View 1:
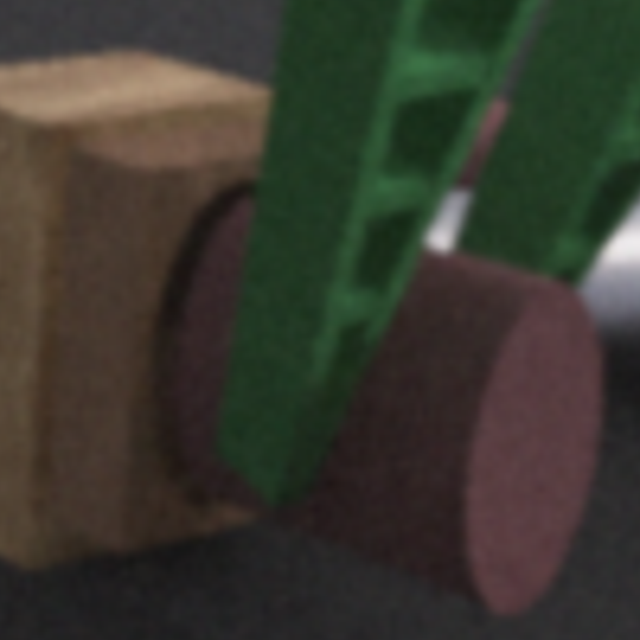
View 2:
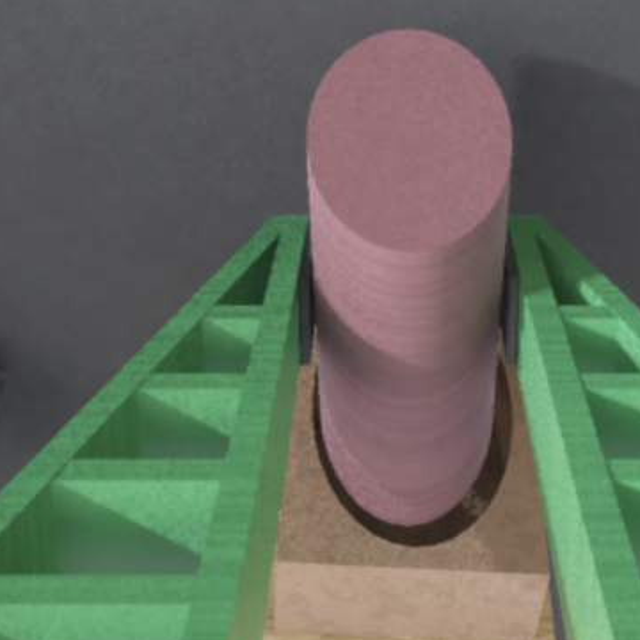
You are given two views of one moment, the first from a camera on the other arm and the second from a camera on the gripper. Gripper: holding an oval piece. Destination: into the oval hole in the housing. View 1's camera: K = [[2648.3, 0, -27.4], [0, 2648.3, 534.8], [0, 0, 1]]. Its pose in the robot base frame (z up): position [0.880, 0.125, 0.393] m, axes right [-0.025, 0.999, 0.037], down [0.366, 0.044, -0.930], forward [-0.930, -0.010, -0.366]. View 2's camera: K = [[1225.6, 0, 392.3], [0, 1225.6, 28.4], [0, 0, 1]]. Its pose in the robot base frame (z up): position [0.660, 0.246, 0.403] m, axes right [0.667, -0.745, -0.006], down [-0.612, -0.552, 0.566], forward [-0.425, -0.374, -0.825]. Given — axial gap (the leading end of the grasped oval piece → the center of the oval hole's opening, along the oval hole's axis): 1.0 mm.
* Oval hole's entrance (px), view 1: (232, 346)
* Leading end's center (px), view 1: (243, 350)
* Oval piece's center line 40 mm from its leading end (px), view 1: (493, 437)
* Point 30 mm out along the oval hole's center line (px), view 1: (402, 414)
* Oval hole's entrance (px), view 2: (412, 400)
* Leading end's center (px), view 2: (406, 393)
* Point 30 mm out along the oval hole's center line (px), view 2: (432, 240)
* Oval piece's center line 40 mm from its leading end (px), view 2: (408, 168)
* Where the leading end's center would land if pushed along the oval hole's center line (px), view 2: (405, 398)
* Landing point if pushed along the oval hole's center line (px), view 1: (237, 347)
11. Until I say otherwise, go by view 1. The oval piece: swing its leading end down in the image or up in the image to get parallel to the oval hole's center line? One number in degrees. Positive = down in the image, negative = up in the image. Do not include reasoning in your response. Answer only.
-2
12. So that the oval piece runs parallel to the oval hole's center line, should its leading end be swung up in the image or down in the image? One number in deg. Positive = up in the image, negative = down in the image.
2
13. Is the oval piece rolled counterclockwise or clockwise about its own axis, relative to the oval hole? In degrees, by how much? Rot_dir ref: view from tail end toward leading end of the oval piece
0°
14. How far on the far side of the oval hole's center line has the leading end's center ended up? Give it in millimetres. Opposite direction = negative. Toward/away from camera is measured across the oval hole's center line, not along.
0.9
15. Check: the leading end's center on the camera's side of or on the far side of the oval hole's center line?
Far side
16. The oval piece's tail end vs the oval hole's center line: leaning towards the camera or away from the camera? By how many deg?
Away, 4°
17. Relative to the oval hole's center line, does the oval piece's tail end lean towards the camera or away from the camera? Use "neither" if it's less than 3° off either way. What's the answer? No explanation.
Away
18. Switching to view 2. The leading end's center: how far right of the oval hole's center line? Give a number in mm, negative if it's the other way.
-0.9
